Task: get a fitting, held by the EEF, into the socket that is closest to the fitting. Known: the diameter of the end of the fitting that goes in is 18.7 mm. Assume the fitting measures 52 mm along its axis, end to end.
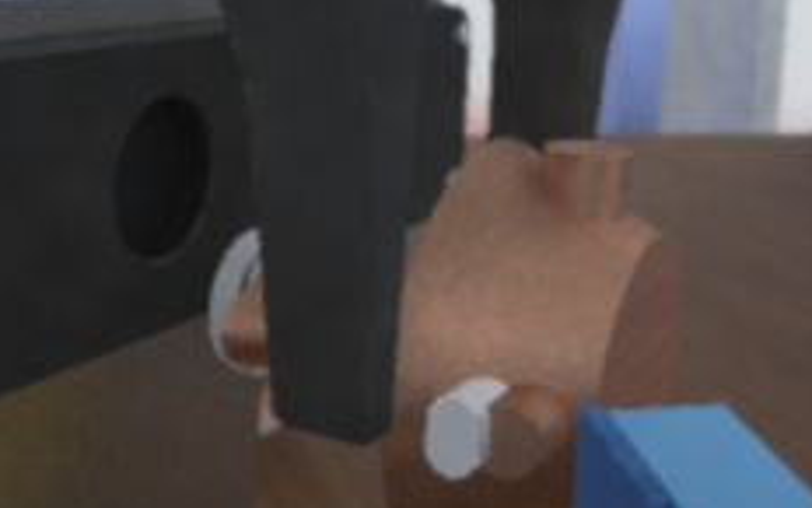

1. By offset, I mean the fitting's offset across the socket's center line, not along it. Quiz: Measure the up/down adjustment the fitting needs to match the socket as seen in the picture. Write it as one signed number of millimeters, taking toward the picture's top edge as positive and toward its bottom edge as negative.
+12.8 mm
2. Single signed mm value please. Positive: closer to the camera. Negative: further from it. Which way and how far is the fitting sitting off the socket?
-5.5
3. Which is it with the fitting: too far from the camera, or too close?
Too far from the camera, 5.5 mm.
